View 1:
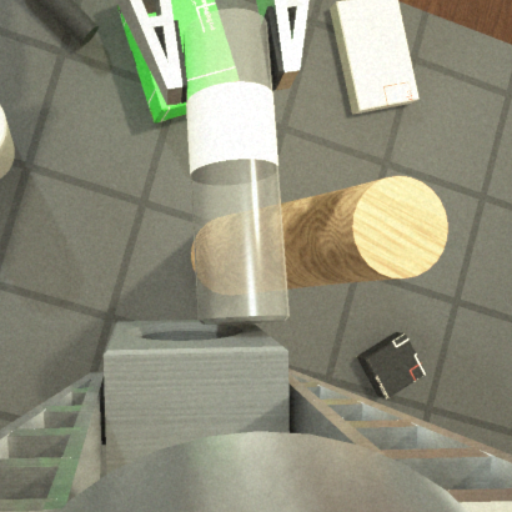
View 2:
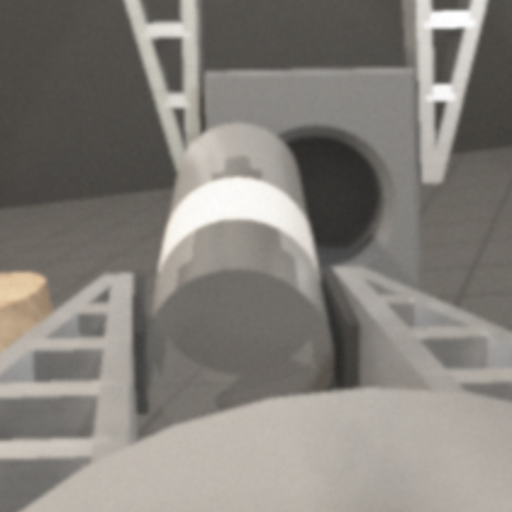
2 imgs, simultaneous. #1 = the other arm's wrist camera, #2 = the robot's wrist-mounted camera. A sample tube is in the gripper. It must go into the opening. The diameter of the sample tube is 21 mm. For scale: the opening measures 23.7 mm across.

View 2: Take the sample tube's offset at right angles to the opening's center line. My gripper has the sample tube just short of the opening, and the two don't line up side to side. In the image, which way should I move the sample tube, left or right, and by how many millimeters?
Right, 13.7 mm
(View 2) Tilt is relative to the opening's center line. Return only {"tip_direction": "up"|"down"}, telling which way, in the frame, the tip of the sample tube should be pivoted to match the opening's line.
{"tip_direction": "down"}
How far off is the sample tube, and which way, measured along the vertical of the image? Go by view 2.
4.1 mm toward the top
